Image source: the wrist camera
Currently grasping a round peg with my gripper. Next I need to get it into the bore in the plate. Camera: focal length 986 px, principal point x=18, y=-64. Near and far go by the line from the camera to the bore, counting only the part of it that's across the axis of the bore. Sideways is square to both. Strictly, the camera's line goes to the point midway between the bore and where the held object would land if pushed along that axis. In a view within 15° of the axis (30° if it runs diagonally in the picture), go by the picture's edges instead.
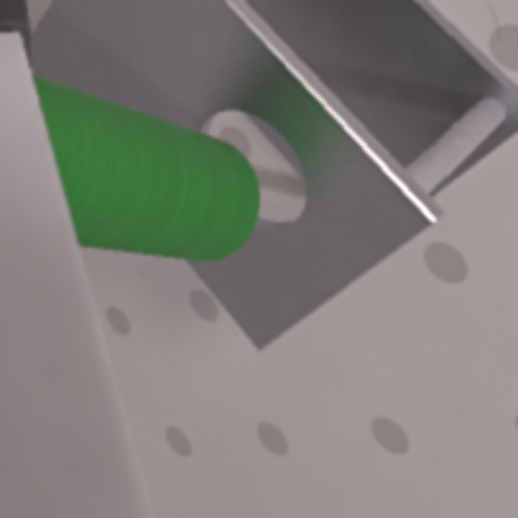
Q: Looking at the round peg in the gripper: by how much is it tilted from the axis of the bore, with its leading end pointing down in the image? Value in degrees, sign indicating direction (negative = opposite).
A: +19

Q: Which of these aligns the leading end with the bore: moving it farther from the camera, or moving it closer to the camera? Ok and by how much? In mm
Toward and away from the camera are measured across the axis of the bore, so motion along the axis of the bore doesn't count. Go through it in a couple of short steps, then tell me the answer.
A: Leading end at x=202, y=197, bore at x=249, y=170
Gap along the axis ≈ 7.9 mm
Pushed straight in, it lands at x=228, y=178
Its miss has a component of 21.1 px farther from the camera
Scale that way ≈ 4.04 px/mm
Offset = 21.1 / 4.04 = 5.2 mm
Answer: 5.2 mm closer

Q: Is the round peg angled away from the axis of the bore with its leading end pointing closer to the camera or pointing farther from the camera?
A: farther
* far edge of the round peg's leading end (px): x=152, y=221
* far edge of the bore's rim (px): x=213, y=196
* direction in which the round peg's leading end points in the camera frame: [0.58, 0.30, 0.75]
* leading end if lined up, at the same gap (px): x=223, y=190
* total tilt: 34°
